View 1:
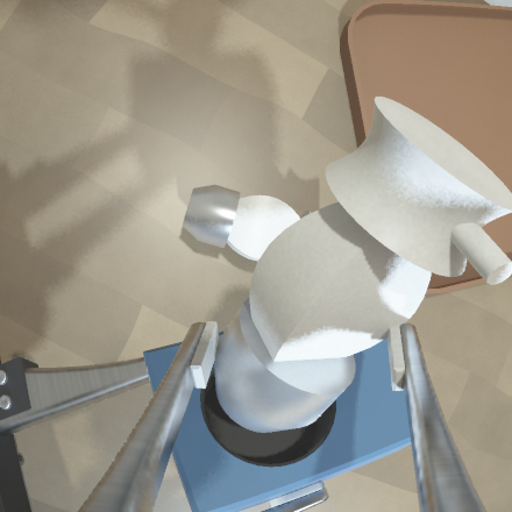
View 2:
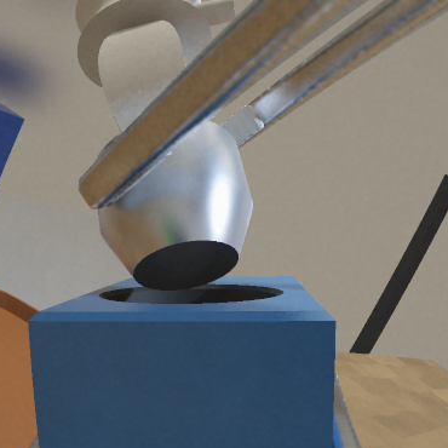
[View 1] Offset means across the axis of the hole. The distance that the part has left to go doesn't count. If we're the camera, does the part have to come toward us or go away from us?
away from us
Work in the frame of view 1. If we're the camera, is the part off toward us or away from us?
toward us
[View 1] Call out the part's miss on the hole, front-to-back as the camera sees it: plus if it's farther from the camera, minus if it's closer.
-3.0 mm
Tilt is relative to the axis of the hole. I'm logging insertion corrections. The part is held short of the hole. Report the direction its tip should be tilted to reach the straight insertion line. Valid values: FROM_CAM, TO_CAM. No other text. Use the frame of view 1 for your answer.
FROM_CAM
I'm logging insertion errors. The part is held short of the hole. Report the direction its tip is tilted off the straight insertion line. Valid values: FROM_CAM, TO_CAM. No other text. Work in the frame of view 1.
TO_CAM
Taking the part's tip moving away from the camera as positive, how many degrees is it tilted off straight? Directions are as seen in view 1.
-29°
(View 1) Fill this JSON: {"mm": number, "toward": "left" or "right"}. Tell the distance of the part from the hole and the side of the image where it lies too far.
{"mm": 3.4, "toward": "left"}
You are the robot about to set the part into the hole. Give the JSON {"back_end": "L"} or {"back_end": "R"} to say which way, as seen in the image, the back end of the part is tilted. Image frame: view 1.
{"back_end": "R"}
